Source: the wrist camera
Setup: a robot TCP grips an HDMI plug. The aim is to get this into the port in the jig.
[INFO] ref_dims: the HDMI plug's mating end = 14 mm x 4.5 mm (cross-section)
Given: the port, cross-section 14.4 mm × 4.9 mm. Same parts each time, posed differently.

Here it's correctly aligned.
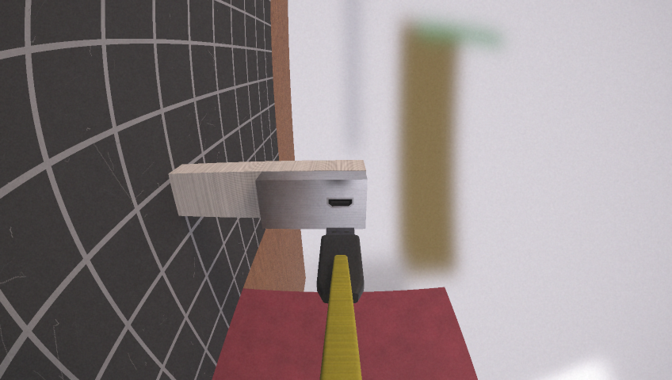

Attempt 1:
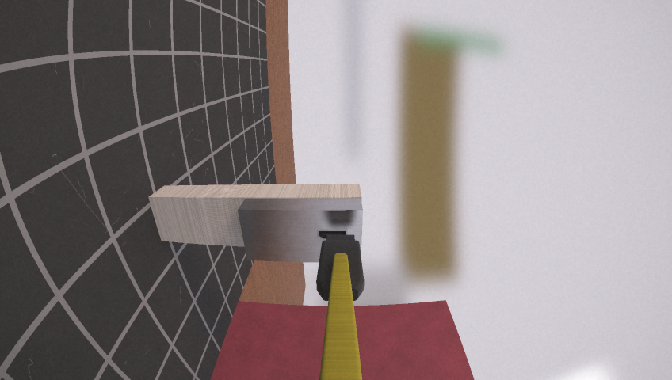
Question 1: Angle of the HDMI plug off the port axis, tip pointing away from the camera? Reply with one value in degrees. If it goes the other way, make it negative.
6
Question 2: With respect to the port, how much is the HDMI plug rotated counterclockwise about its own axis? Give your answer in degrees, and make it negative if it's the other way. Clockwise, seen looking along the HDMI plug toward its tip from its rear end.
0
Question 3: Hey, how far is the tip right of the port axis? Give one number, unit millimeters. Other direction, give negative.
5

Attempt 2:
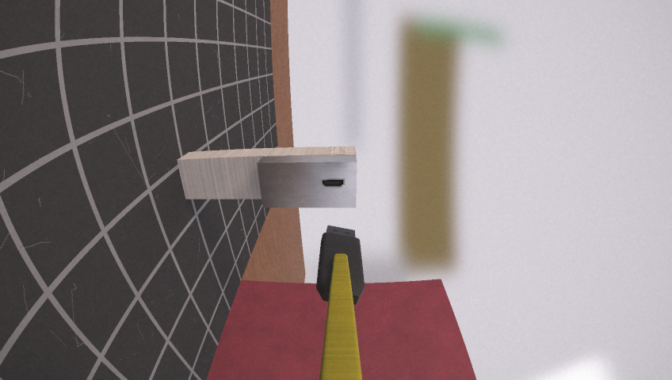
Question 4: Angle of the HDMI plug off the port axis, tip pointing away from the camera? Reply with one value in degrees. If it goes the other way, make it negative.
1
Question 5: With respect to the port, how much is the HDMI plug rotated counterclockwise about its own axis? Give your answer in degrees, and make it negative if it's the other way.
-13
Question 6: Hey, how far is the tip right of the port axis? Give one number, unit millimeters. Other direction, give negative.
5

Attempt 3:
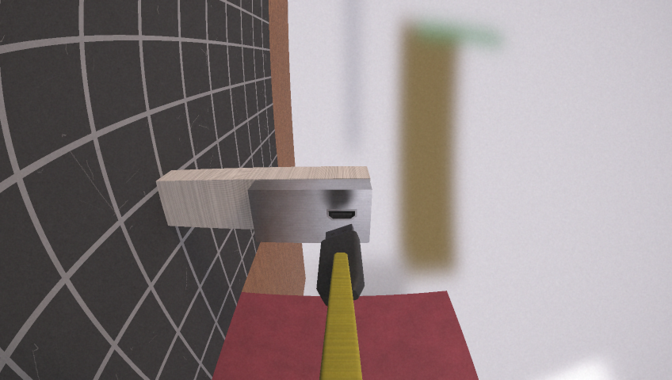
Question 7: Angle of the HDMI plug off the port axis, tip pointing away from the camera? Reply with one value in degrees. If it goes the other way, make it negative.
0
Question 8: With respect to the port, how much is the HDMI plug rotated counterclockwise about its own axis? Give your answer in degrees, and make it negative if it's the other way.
21
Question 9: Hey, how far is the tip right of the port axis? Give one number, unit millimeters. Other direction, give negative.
-1

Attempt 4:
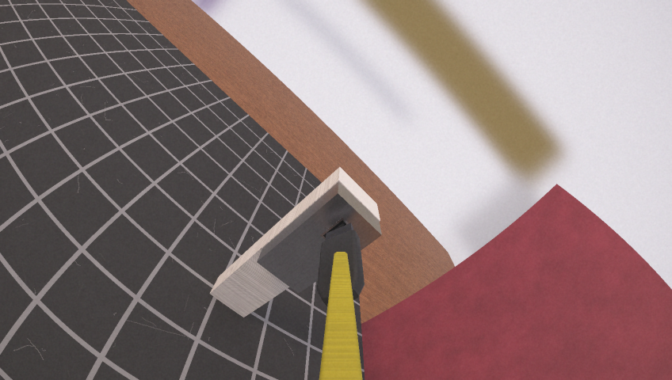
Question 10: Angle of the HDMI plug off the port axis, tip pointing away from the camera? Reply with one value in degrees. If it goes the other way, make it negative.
1
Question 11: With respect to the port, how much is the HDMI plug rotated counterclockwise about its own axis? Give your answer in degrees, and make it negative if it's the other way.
-17
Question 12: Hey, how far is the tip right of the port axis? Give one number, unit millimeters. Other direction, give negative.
2
